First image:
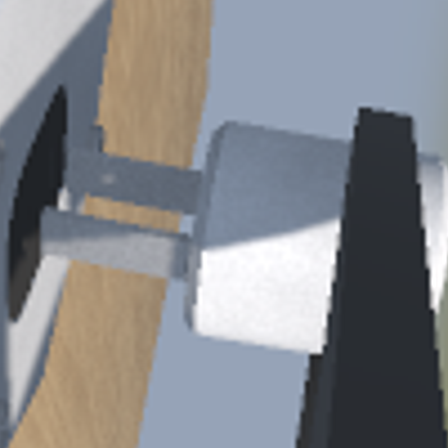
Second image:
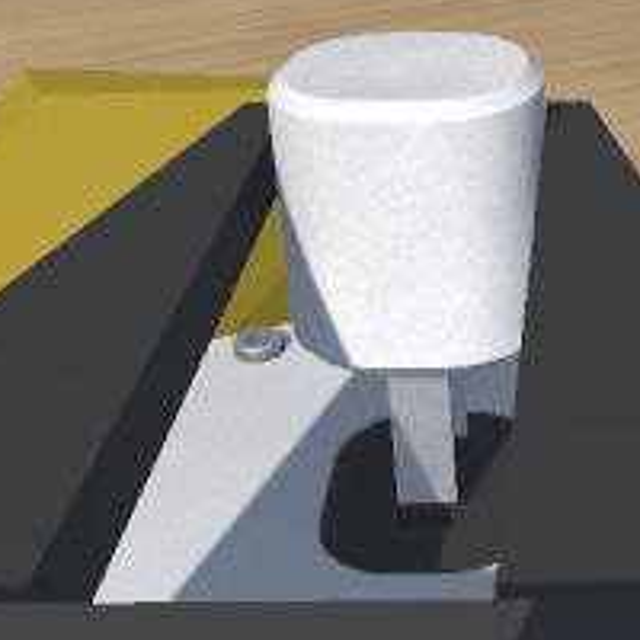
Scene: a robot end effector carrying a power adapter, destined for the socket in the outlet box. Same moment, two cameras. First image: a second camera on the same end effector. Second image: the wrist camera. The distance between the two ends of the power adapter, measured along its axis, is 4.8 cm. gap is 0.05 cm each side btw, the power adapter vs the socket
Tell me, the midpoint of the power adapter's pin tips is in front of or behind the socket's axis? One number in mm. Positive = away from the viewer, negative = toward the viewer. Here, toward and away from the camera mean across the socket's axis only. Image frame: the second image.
1.2
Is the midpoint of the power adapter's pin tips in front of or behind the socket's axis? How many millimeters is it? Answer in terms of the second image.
1.2 mm behind
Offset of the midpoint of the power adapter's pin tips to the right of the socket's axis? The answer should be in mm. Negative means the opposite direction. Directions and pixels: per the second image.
0.1
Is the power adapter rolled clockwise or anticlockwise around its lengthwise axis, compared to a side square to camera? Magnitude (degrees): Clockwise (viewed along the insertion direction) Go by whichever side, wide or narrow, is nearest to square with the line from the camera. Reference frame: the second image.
8.7 deg clockwise
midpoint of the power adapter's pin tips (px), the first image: x=53, y=198
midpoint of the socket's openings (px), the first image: x=38, y=202
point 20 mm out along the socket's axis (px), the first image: x=195, y=232
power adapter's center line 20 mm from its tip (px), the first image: x=209, y=228
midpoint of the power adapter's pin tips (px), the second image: x=434, y=466
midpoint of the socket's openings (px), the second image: x=434, y=485
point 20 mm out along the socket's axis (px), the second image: x=424, y=331
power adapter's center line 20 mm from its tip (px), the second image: x=423, y=312
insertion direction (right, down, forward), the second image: [0.01, 0.92, 0.40]
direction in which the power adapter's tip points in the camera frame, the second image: [0.01, 0.92, 0.40]
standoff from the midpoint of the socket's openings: 1.6 mm
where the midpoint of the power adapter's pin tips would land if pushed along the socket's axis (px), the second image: x=435, y=478
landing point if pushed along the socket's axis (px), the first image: x=41, y=195
